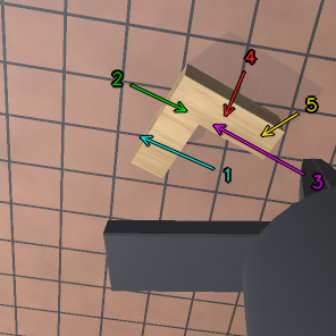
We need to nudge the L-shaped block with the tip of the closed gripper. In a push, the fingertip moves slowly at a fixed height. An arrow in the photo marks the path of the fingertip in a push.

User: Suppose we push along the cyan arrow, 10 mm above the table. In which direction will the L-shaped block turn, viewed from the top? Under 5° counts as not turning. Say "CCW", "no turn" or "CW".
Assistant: CW
